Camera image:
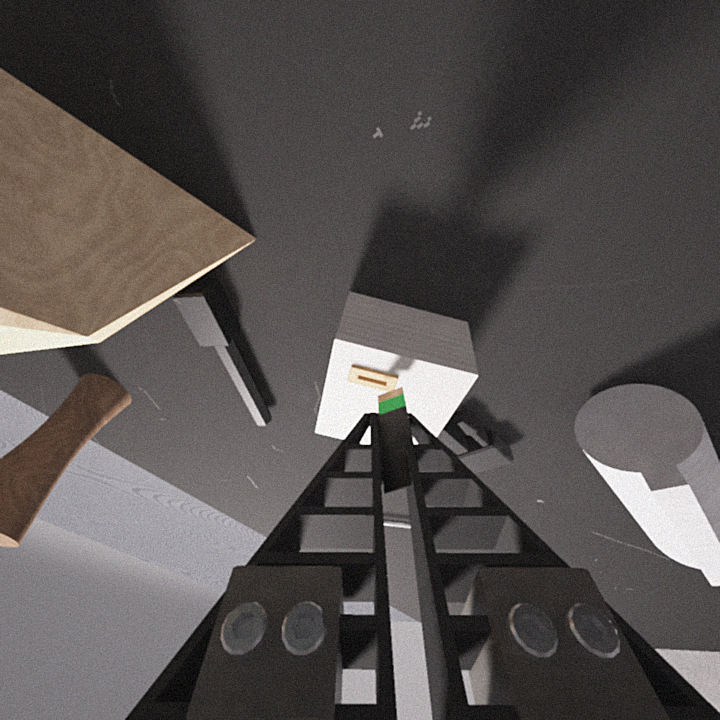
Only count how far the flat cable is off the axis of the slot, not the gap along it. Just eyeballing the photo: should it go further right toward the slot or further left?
It should go further left.
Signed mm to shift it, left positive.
6.1 mm
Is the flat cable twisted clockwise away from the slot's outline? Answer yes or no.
No
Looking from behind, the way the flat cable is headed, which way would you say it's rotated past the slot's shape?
Counterclockwise.
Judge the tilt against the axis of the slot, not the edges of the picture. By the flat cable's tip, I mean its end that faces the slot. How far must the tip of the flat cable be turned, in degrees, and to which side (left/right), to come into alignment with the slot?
6 degrees, right
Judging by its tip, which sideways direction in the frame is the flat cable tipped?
Left
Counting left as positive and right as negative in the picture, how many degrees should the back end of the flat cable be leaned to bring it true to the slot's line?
6°
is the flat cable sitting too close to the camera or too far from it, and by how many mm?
too far from the camera, 0.9 mm
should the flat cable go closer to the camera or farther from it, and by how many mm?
closer to the camera, 0.9 mm
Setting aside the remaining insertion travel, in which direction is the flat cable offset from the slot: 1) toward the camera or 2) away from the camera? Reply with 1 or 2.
2
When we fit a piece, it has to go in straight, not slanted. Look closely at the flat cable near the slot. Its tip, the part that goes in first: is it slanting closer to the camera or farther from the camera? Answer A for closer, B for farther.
B
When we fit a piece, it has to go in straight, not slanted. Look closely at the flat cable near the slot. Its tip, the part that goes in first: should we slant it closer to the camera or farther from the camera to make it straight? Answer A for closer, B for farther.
A
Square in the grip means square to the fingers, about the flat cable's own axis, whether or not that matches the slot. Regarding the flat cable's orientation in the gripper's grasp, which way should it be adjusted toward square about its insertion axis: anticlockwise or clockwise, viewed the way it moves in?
Clockwise
